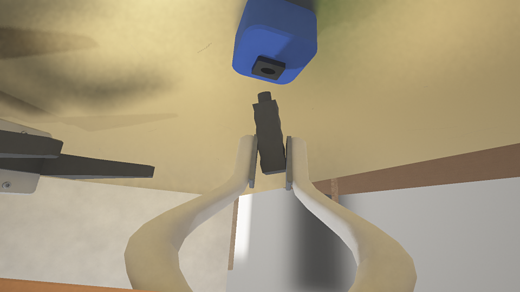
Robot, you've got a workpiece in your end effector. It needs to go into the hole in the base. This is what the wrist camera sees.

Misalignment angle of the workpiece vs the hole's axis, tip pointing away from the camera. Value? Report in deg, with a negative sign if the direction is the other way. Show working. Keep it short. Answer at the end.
Tip at [263, 93]
30 mm back along its center line: [274, 168]
If it were straight, that would be at [259, 167]
The difference has a component of 1.5 px away from the camera
At about 0.64 px/mm, that's 1.5 / 0.64 = 2.3 mm
Its back end leans asin(2.3 / 30) = 4° that way, so its tip points toward the camera
So: -4

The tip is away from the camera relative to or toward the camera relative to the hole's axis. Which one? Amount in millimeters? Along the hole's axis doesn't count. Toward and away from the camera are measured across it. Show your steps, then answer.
Tip at [263, 93], hole at [268, 71]
Gap along the axis ≈ 8.8 mm
Pushed straight in, it lands at [265, 74]
Its miss has a component of 3.5 px away from the camera
Scale that way ≈ 1.53 px/mm
Offset = 3.5 / 1.53 = 2.3 mm
So: Away, 2.3 mm

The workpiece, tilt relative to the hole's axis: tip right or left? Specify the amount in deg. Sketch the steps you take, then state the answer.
Tip at [263, 93]
30 mm back along its center line: [274, 168]
If it were straight, that would be at [259, 167]
The difference has a component of 15.7 px right
At about 2.79 px/mm, that's 15.7 / 2.79 = 5.6 mm
Its back end leans asin(5.6 / 30) = 11° that way, so its tip points left
So: Left, 11 degrees

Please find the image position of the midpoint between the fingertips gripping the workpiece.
[272, 139]

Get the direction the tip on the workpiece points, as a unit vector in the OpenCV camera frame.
[-0.13, -0.96, 0.24]
